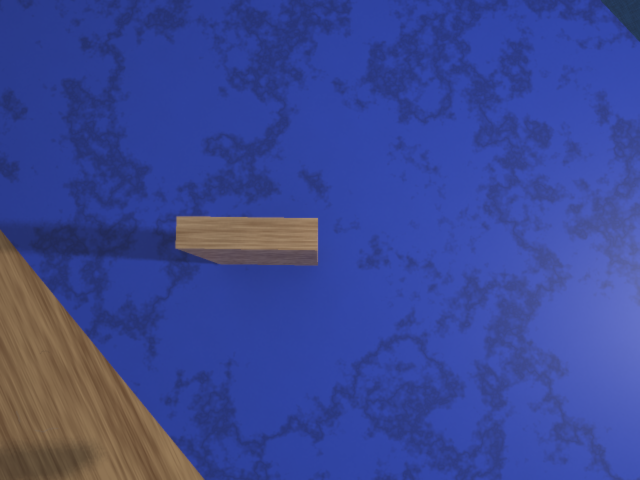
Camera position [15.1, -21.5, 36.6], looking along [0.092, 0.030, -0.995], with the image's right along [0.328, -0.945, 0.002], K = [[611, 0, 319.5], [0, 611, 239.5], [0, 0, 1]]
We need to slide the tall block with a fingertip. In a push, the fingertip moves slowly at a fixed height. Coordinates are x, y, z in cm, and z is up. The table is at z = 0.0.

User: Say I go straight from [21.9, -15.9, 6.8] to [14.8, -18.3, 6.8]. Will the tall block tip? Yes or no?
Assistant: Yes
